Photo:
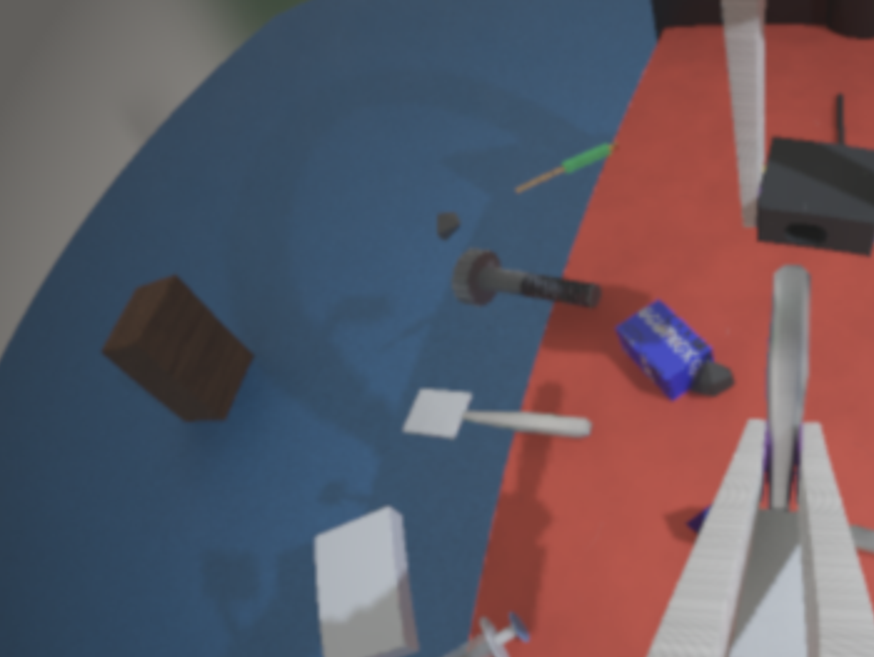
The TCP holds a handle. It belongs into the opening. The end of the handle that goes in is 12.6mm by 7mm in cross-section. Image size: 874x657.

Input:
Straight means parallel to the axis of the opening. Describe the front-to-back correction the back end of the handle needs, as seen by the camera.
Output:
Leaning away from the camera
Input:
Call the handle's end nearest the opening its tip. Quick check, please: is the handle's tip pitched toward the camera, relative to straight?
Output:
No
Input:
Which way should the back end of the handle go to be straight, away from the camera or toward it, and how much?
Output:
Away from the camera, 2 degrees.
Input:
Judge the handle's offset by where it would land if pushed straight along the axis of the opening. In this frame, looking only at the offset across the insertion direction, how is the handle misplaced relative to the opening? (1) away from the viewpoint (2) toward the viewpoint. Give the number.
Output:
2
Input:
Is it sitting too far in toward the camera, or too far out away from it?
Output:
Too far in toward the camera
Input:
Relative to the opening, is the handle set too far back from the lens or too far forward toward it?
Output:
Too far forward toward the lens, 4.5 mm.
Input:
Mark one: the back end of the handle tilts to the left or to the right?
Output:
right
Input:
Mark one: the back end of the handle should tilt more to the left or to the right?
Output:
left
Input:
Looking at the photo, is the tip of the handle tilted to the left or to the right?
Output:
To the left.
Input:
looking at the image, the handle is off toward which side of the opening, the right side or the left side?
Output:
the left side
